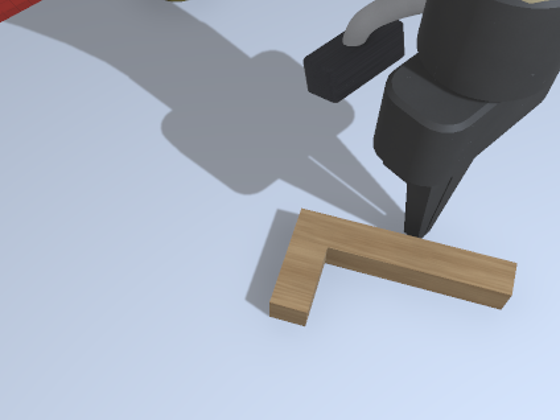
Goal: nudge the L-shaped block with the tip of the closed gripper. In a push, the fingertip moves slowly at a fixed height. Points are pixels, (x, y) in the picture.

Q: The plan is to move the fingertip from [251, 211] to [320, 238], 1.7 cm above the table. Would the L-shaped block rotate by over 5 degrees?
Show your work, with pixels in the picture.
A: In the picture, it goes mostly right.
The center of mass is at [374, 264]. Projected to the push's height, it's at [375, 260].
The push's line passes through the center of mass.
Pushing right, through the center of mass, slides it with almost no turn.
Answer: No
